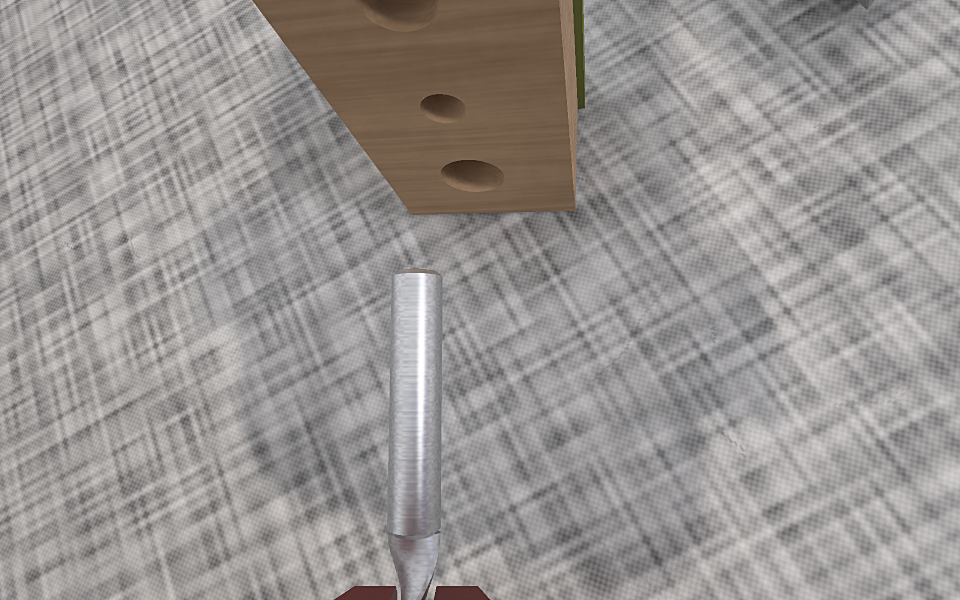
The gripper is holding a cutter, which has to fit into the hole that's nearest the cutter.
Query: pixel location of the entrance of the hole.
(443, 109)

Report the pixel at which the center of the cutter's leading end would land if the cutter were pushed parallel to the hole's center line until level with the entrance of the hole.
(435, 95)

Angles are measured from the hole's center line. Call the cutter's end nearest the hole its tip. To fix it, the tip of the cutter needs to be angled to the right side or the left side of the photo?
It needs to be angled to the right side.

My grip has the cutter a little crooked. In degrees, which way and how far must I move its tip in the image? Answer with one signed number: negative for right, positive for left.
-5°

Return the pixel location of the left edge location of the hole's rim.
(419, 105)

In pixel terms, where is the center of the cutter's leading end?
(417, 272)

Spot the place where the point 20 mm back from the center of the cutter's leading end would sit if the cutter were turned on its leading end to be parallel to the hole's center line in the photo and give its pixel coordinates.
(395, 479)

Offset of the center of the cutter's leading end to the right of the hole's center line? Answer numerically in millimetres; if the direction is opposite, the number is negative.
-1

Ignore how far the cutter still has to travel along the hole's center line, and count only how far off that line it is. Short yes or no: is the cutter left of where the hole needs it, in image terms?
Yes

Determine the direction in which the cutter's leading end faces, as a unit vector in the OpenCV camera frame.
[0.00, -0.99, 0.11]

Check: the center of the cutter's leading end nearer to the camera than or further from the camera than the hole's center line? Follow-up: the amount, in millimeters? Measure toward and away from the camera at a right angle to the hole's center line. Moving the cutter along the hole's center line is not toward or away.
nearer, 2 mm

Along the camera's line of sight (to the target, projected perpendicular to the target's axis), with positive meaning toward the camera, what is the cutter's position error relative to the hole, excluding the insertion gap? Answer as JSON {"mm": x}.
{"mm": 2}

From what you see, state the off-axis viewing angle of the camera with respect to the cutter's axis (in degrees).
81 deg

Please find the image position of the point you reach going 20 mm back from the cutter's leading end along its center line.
(414, 475)

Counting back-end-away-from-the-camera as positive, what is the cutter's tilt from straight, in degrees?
9 degrees
